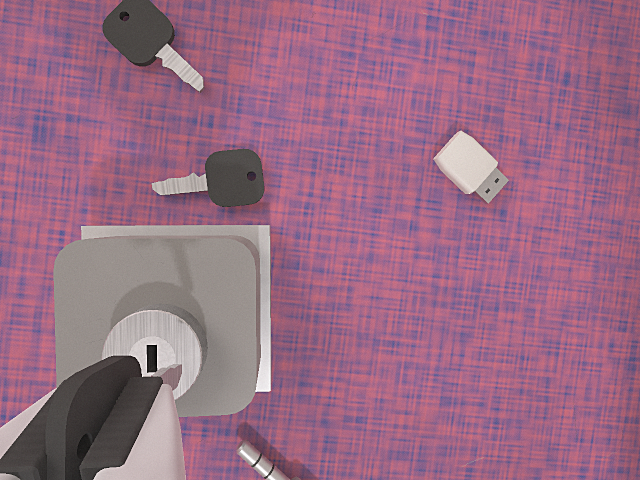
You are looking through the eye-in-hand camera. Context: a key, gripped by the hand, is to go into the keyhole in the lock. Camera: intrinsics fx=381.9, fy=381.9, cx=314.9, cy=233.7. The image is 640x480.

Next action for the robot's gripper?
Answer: Swing the key's rear end 9° to the right and 4° toward the bottom of the picture, pivoting on its leading end. Shift the key 11.2 mm to the left and 1.4 mm toward the bottom of the picture. Then slide it straight in.
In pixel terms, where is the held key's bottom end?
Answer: (178, 368)
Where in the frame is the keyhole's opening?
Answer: (152, 358)
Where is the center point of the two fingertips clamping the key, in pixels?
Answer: (118, 408)
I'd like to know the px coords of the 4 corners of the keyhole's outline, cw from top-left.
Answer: (146, 344), (156, 344), (157, 372), (147, 372)
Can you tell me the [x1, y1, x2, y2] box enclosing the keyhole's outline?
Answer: [146, 344, 157, 372]
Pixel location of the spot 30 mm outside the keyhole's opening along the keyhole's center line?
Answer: (108, 405)
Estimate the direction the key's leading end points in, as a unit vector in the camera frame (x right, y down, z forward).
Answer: [0.07, 0.03, 1.00]
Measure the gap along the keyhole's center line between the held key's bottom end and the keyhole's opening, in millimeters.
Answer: 12.5
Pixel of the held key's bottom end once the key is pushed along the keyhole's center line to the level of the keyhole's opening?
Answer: (188, 353)
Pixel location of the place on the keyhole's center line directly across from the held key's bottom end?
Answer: (136, 374)
